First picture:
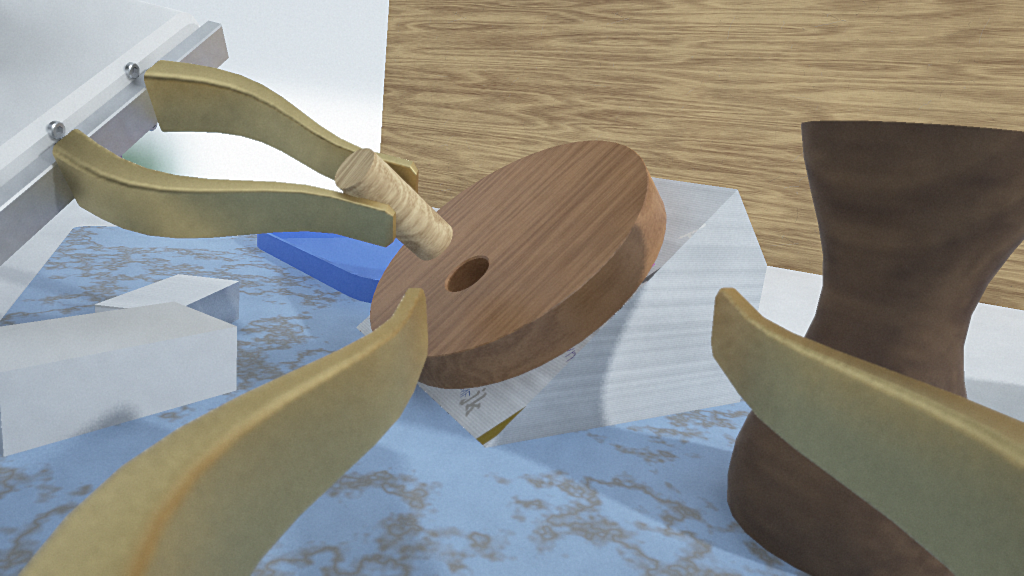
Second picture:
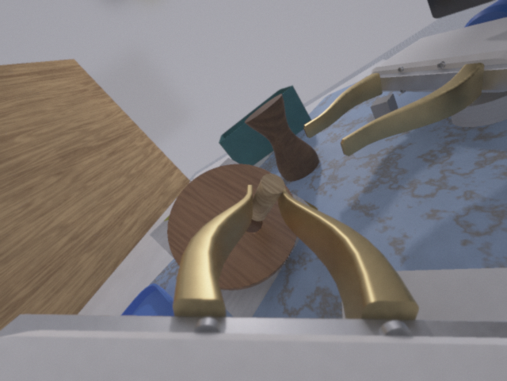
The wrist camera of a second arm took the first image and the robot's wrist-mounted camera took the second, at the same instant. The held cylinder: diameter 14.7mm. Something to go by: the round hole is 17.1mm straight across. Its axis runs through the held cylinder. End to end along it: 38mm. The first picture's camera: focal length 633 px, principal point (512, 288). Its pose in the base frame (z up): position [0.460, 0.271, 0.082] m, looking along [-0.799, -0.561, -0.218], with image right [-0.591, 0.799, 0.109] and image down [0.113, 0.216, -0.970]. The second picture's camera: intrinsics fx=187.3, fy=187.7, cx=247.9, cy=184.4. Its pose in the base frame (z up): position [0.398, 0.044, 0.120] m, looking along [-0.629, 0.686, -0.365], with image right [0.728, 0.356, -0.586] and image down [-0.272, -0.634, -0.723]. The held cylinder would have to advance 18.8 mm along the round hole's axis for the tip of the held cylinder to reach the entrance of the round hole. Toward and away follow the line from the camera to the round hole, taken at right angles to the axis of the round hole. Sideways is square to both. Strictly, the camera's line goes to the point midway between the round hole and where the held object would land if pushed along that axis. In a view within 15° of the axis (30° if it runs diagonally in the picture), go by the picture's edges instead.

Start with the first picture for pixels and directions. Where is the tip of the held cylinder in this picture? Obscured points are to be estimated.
(434, 241)

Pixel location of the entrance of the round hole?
(466, 273)

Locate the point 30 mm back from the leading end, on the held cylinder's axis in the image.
(373, 185)

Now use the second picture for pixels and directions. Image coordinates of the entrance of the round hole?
(252, 222)

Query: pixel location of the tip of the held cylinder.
(257, 212)

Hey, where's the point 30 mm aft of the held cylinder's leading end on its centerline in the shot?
(268, 190)

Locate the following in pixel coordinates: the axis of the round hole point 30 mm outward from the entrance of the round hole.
(250, 206)

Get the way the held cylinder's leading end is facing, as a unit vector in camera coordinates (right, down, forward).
[-0.21, 0.56, 0.80]

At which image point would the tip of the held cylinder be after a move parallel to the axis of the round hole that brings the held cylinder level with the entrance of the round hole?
(258, 221)

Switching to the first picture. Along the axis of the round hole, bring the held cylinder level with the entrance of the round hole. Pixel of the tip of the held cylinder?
(464, 282)

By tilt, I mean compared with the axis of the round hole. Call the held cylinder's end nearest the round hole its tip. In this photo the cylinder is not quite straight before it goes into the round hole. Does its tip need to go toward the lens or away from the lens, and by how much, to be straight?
Toward the lens, 14°

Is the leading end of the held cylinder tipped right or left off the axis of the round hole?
right

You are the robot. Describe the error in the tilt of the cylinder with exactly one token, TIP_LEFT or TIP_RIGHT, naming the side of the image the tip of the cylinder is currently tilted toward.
TIP_RIGHT

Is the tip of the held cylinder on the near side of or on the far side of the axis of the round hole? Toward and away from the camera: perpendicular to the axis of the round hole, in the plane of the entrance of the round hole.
near side

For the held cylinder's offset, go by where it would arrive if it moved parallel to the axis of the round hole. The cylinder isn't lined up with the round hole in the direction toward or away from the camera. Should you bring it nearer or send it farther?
Farther

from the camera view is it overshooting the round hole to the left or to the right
to the left

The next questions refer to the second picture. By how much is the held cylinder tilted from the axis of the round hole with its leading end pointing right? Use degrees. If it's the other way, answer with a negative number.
-16

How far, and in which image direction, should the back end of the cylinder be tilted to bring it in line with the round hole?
16° to the left
